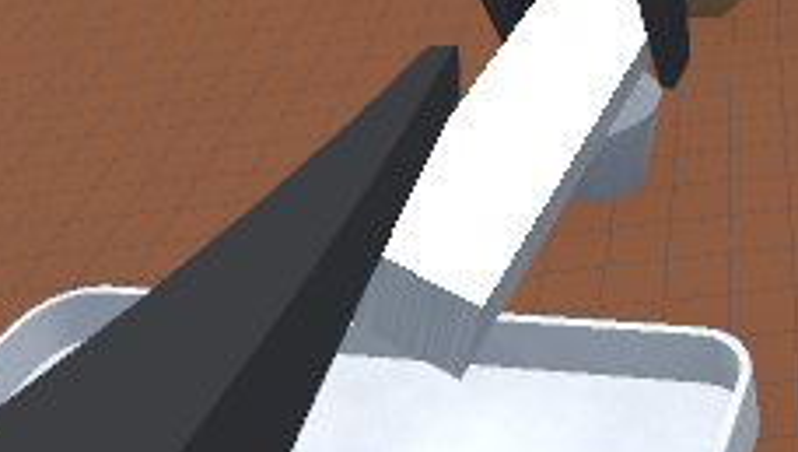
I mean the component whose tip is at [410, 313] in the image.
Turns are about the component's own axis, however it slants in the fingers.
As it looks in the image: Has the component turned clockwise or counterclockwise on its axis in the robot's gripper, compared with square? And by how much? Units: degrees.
Clockwise, 28°
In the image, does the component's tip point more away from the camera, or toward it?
Toward
